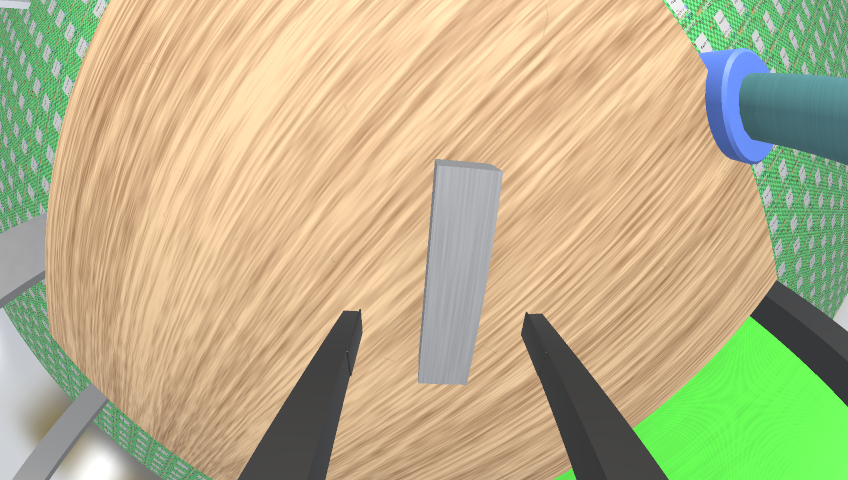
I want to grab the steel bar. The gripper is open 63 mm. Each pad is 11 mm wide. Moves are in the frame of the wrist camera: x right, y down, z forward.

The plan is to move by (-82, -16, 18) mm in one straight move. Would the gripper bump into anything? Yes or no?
No
